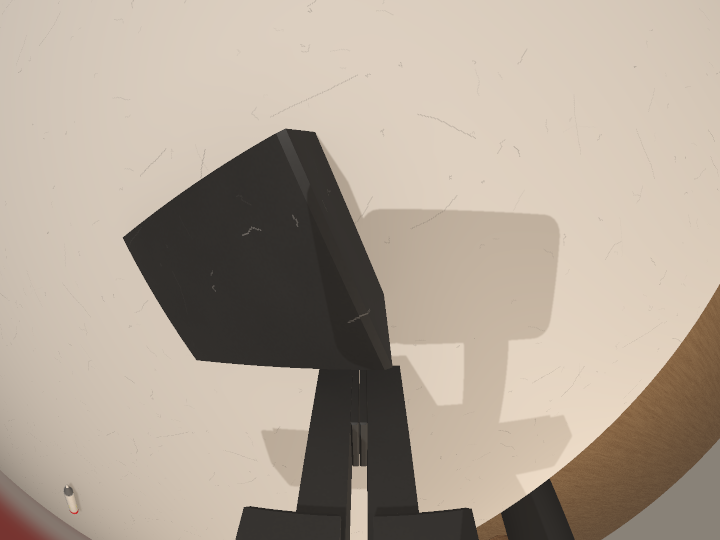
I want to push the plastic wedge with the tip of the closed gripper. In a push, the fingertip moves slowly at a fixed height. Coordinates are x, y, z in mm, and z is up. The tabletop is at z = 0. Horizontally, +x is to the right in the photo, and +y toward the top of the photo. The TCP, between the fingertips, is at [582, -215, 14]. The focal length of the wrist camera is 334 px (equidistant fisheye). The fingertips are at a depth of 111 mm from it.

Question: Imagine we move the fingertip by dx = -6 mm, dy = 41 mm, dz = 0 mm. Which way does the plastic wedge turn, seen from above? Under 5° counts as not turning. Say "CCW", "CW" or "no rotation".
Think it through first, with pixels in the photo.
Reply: The push goes from [360, 386] to [340, 279].
In the photo, it goes mostly up.
The center of mass is at [259, 265].
The push's line passes right of the center of mass.
Pushing up, right of the center of mass, turns it counterclockwise.
Answer: CCW
